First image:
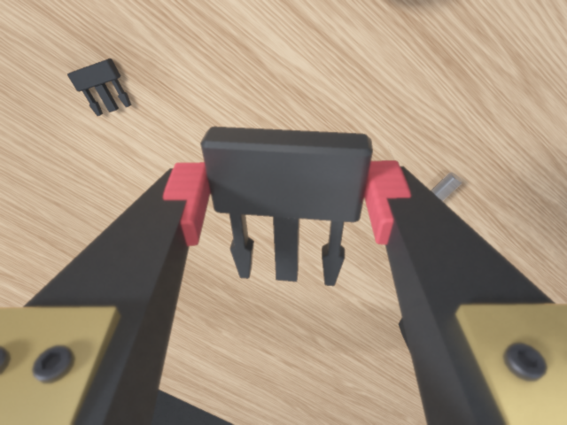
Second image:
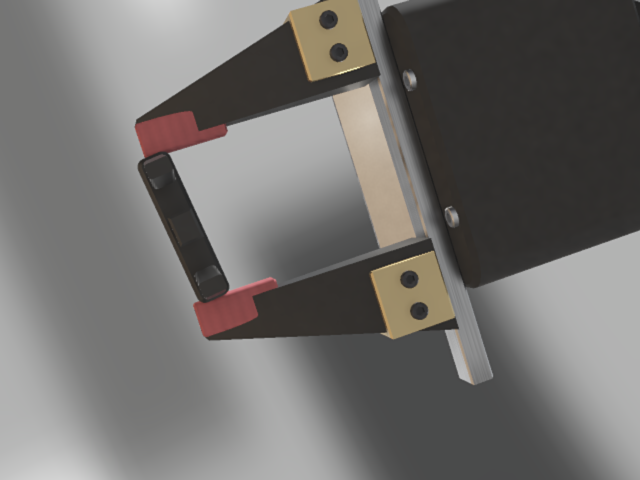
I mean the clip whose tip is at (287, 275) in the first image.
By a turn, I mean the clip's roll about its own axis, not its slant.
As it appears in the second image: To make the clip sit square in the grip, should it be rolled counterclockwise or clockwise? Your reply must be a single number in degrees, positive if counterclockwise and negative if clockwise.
-7

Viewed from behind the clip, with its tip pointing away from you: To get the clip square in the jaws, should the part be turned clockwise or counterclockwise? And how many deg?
counterclockwise, 7°

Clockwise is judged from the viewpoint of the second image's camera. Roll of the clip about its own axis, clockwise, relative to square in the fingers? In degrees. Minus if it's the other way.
-7
